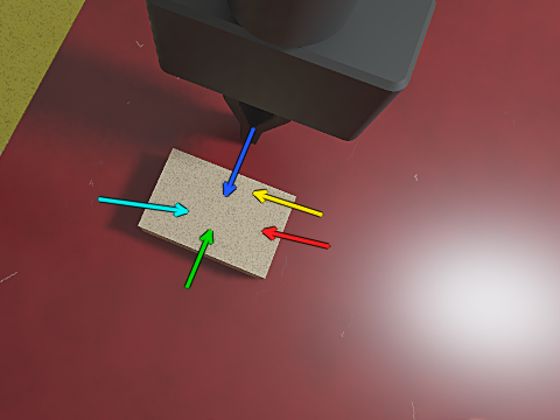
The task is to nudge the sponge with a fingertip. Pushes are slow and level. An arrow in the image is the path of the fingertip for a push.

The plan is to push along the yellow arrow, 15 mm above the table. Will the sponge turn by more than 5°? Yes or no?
Yes
